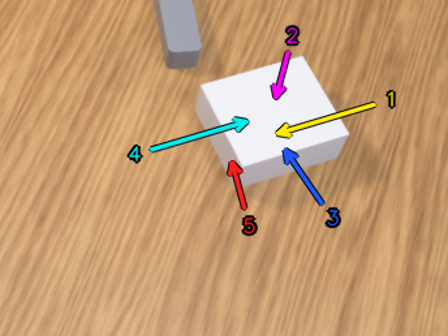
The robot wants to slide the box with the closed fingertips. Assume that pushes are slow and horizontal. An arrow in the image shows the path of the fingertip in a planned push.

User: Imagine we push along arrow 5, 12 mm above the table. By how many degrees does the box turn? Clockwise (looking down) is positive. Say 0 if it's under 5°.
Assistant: 12
